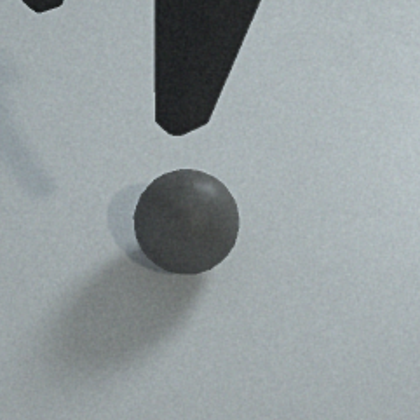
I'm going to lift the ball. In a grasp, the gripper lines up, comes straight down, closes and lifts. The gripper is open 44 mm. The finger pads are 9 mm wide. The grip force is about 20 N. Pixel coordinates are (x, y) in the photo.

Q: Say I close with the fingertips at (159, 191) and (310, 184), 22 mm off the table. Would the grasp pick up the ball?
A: No.
